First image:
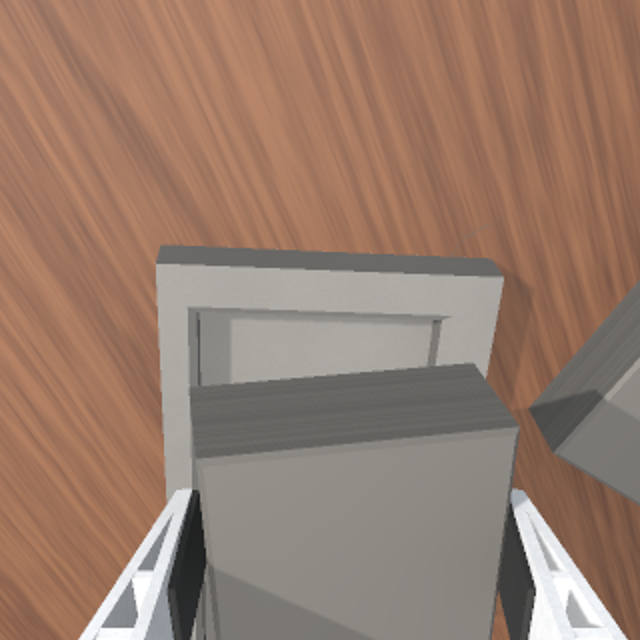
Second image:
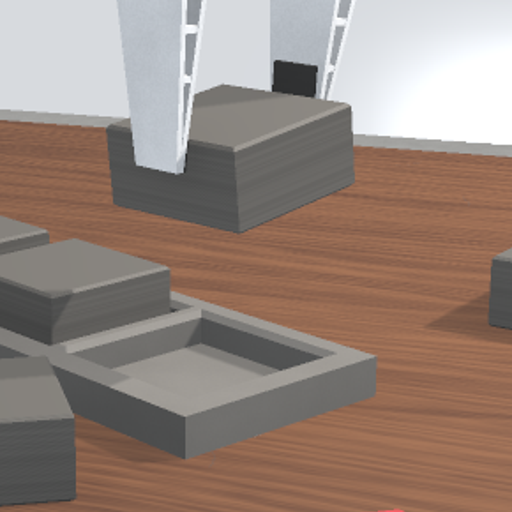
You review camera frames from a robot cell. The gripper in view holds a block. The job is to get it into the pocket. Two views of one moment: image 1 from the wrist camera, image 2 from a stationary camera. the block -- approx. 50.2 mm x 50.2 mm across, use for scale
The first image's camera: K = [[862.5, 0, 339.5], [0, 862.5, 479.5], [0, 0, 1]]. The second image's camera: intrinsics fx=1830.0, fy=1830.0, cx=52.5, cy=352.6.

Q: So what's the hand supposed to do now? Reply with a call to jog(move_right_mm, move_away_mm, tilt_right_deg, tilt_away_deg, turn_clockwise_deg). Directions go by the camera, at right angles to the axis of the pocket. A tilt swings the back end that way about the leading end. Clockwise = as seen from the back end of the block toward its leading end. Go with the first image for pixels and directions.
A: jog(-2.4, 15.6, -6, -1, 4)
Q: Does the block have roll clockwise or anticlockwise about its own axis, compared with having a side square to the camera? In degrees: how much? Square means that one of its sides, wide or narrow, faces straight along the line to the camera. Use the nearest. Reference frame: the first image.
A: Clockwise, 15°
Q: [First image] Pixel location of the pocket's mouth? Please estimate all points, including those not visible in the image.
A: [315, 427]
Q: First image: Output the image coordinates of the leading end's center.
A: [334, 491]
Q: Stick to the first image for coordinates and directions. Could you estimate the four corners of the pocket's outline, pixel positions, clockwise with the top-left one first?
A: [196, 315], [443, 323], [414, 521], [200, 519]
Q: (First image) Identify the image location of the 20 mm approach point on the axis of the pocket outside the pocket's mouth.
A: [320, 470]
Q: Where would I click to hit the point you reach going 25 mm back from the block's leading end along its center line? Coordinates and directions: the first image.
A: [361, 574]
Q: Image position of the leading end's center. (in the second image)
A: [233, 196]
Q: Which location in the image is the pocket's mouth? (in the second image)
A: [196, 350]
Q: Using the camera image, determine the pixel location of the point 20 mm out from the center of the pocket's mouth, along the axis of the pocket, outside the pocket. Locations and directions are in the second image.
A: [196, 289]
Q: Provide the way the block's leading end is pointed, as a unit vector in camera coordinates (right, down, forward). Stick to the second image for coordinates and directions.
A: [0.10, 0.92, 0.38]
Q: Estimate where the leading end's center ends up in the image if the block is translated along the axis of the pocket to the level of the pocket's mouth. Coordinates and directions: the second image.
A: [231, 362]
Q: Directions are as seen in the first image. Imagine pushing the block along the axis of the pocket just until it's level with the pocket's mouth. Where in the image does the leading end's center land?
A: [317, 370]
